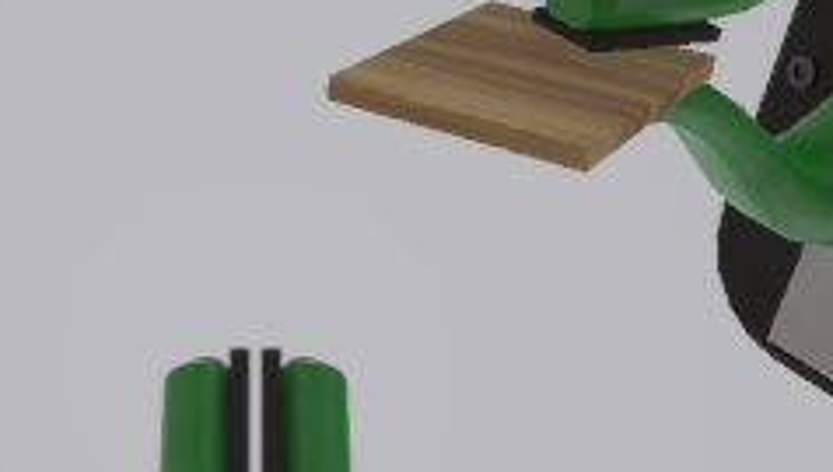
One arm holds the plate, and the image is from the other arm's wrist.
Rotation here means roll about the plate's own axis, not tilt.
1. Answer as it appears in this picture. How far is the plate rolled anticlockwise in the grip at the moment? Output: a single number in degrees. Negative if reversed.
5
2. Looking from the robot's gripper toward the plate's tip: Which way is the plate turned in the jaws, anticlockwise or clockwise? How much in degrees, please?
clockwise, 5°
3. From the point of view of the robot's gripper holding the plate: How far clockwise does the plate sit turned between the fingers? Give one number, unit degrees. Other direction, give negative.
5
